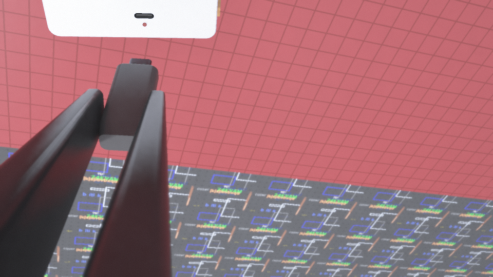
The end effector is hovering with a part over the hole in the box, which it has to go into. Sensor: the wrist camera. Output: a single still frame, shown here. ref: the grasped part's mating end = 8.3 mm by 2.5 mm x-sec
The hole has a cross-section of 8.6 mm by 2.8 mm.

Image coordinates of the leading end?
(141, 60)
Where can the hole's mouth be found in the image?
(144, 15)
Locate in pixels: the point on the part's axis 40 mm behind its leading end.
(121, 137)
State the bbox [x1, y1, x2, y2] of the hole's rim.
[134, 12, 154, 18]
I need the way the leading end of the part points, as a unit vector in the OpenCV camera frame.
[0.01, -0.73, 0.69]
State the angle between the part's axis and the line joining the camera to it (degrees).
39.4 deg
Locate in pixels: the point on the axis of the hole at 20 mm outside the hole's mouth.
(142, 41)
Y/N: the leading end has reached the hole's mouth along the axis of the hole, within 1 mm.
no
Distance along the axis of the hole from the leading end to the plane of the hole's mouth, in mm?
34.4 mm
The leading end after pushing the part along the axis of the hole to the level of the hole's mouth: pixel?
(144, 13)
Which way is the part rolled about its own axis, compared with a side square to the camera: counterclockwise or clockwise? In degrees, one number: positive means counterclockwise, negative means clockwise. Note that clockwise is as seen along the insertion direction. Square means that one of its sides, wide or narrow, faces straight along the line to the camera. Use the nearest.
15.5
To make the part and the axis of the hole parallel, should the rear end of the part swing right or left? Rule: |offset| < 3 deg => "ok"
right
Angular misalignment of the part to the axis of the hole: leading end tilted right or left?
right
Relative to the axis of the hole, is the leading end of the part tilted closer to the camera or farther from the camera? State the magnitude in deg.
closer, 3.1 deg
